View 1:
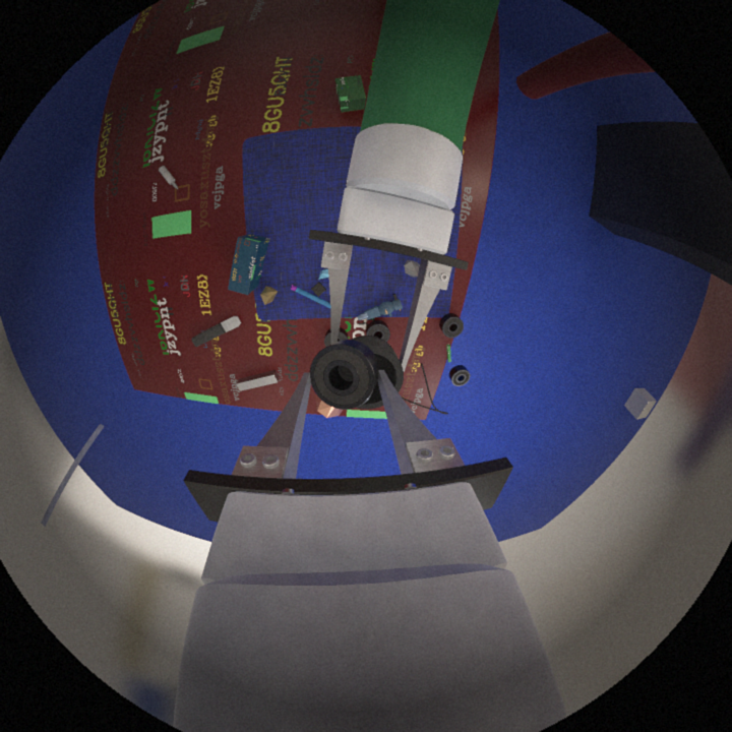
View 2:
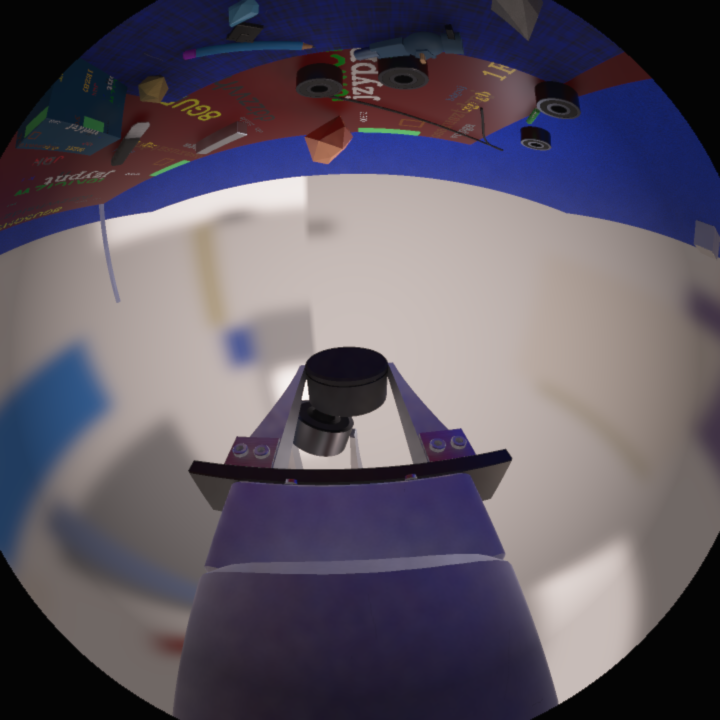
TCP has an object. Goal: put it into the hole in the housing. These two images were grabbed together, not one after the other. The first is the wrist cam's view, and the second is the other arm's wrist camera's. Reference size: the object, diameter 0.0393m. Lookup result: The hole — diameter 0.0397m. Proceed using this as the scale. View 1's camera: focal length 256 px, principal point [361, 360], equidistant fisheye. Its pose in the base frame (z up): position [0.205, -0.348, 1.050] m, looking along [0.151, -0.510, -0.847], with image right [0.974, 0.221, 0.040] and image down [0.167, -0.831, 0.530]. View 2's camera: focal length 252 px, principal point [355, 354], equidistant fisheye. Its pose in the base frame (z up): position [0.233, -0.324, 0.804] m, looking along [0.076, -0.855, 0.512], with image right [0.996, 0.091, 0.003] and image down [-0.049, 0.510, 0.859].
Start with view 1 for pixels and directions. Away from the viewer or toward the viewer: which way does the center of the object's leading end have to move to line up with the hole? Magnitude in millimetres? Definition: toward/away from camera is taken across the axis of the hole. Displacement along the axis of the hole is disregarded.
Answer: Away, 14 mm
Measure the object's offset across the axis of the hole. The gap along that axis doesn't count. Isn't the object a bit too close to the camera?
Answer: Yes
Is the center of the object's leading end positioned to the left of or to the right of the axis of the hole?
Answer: Left
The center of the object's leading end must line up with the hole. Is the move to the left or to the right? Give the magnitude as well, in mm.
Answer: Right, 12 mm
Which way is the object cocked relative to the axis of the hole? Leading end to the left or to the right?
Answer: Right
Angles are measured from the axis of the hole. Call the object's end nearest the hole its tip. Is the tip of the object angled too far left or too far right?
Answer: Too far right
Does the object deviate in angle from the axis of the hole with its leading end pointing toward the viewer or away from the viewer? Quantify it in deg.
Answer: Away, 13°
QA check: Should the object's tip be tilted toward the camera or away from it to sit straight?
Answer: The tip should be tilted 13° toward the camera.
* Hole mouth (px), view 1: [368, 379]
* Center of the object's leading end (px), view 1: [349, 370]
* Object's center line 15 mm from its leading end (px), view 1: [342, 376]
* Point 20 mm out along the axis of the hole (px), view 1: [371, 394]
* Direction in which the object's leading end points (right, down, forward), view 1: [0.22, -0.22, 0.95]
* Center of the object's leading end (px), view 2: [323, 414]
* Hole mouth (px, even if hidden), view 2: [347, 394]
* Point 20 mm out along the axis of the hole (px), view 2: [348, 419]
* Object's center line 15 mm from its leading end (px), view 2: [318, 433]
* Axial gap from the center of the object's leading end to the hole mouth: 9 mm
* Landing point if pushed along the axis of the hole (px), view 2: [322, 403]
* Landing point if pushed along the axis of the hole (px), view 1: [348, 364]
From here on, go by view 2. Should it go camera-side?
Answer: No.
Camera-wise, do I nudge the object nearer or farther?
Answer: farther
